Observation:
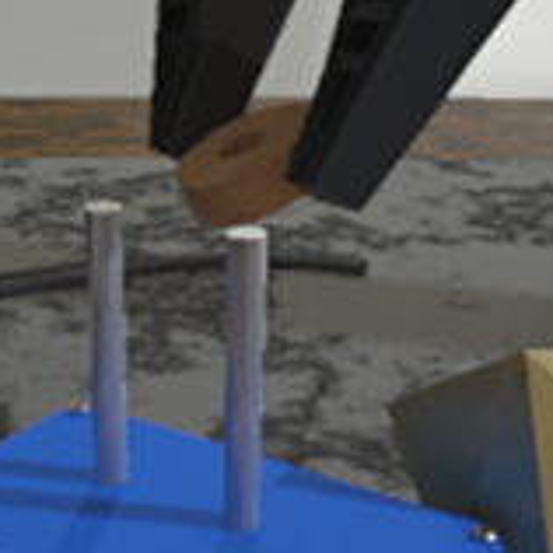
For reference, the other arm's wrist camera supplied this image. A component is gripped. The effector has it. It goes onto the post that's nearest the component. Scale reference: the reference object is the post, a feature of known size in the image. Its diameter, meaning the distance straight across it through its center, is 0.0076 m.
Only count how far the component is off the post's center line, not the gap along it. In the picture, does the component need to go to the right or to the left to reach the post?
It needs to go to the left.

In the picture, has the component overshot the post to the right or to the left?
It has overshot to the right.

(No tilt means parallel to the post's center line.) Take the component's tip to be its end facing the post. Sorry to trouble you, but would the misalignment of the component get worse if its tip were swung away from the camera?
Yes

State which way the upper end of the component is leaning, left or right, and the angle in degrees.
Left, 25 degrees

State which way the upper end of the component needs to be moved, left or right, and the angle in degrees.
Right, 25 degrees
